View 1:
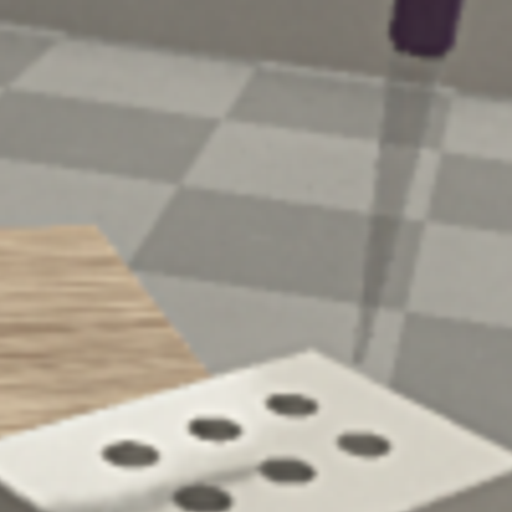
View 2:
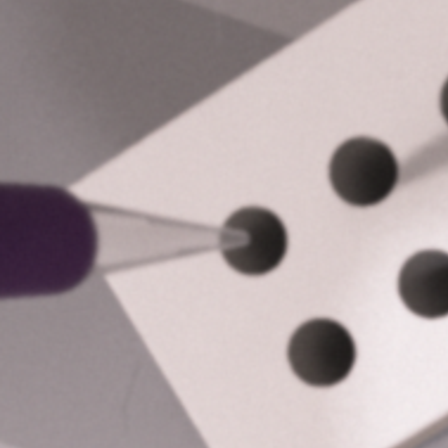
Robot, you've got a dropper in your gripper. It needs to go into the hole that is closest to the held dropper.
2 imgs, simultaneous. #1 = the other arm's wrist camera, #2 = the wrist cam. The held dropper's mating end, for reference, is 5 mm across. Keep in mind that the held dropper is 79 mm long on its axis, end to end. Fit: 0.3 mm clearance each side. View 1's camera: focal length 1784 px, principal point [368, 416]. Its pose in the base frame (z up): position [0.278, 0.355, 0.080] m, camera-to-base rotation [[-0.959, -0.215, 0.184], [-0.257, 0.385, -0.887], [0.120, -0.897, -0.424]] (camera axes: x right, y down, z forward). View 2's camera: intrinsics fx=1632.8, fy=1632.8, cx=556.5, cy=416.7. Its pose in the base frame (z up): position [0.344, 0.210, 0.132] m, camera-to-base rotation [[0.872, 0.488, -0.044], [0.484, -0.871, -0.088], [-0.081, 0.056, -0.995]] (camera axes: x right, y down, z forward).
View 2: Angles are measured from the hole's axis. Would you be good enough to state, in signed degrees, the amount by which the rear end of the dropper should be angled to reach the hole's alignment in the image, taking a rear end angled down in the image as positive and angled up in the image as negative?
-4°

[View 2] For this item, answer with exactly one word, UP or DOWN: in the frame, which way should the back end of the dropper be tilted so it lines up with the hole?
UP

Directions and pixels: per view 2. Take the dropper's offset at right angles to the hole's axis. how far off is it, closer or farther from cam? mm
closer, 2 mm

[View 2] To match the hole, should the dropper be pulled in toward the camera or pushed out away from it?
Pushed out

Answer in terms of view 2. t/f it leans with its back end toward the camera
false

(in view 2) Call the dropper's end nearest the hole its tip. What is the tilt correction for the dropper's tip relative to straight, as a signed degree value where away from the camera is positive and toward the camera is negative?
+4°

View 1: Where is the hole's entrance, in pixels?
[363, 444]

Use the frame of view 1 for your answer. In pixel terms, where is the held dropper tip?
[357, 362]

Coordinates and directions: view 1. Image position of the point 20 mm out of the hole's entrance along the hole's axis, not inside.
[388, 255]

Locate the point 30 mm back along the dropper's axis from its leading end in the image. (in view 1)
[417, 56]

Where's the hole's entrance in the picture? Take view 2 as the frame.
[253, 240]

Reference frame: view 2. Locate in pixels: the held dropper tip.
[243, 238]

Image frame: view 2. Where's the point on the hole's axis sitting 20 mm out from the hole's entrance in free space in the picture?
[175, 225]

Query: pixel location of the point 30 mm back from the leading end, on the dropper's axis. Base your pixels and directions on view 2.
[57, 240]

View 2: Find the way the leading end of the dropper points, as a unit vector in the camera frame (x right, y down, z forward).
[0.16, -0.11, 0.98]

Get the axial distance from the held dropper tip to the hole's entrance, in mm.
9 mm

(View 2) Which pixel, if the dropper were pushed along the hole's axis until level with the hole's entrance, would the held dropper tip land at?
[273, 244]

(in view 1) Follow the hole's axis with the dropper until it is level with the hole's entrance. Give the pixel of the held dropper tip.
[347, 443]
